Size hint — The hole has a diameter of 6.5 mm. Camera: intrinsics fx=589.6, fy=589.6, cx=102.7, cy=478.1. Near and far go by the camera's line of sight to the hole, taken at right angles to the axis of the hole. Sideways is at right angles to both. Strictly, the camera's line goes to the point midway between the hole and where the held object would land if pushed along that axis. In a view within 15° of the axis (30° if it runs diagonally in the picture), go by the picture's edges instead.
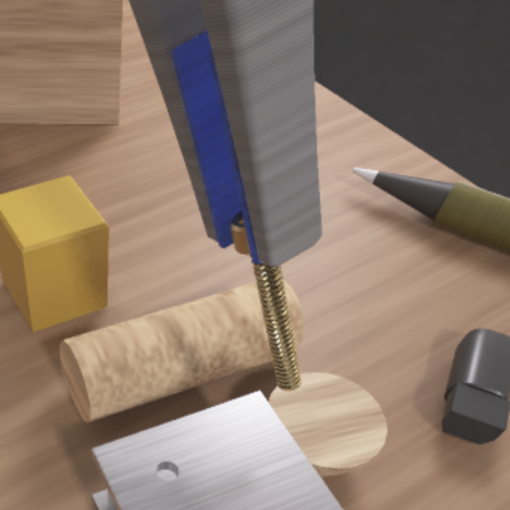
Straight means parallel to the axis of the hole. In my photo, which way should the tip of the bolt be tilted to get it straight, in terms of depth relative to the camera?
Away from the camera
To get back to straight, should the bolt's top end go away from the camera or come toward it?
Toward
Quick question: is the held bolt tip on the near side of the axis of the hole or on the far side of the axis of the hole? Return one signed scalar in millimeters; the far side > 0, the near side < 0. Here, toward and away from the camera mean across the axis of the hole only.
21.6
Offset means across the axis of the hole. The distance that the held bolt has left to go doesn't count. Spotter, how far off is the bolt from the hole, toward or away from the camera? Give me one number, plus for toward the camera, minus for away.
-21.6 mm
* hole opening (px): (167, 470)
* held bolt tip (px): (289, 384)
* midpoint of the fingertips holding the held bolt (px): (262, 242)
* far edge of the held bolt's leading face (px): (292, 377)
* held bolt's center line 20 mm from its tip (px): (276, 318)
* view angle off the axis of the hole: 32 deg
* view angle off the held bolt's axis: 52 deg
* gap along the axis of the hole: 23.5 mm
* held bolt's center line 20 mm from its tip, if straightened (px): (314, 327)
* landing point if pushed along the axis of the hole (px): (267, 436)
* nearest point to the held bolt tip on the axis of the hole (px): (177, 421)
